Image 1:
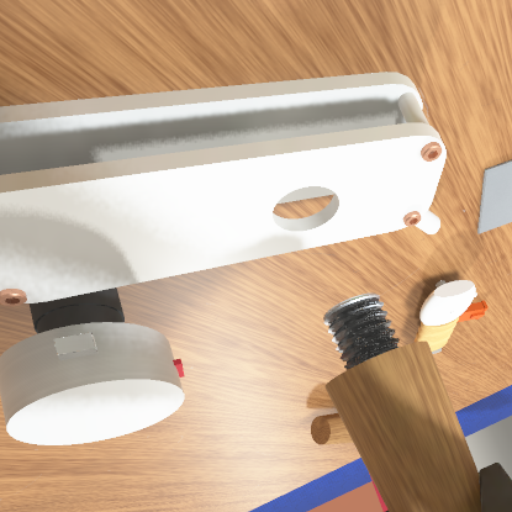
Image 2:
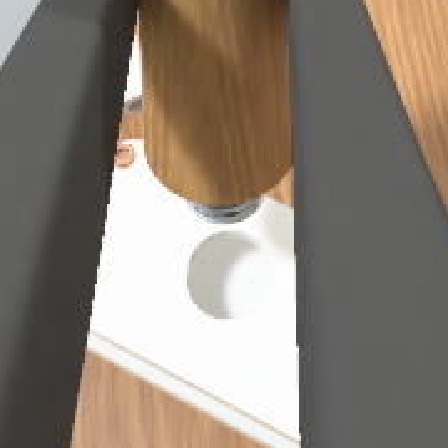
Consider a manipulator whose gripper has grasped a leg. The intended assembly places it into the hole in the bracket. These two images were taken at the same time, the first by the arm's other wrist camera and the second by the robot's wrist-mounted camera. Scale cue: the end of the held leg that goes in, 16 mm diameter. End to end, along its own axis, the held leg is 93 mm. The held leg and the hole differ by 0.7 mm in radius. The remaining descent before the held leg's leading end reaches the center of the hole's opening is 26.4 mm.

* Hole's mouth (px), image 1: (306, 209)
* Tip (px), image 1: (350, 306)
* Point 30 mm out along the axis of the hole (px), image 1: (345, 309)
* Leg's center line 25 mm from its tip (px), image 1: (390, 395)
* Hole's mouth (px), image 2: (229, 274)
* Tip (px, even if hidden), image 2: (225, 188)
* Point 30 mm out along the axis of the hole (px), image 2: (224, 218)
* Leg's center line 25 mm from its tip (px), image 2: (220, 105)
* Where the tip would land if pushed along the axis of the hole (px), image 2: (229, 239)
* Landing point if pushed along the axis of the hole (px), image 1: (317, 222)

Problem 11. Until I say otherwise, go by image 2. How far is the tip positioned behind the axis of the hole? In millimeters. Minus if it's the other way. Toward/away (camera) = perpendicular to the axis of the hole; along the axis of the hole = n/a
7

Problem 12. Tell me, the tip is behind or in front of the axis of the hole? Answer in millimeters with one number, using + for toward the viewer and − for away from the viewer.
-7

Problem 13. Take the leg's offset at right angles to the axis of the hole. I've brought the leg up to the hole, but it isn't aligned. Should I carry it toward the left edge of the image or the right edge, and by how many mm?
The left edge, 1 mm

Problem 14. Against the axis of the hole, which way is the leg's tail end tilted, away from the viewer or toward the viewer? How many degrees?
11° away

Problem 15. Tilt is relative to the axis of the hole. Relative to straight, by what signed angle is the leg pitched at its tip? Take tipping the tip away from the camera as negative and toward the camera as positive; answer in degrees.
+11°

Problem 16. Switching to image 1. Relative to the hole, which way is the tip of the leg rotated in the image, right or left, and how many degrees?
Left, 3 degrees

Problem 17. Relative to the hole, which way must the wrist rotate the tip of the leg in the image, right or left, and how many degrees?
Right, 3 degrees
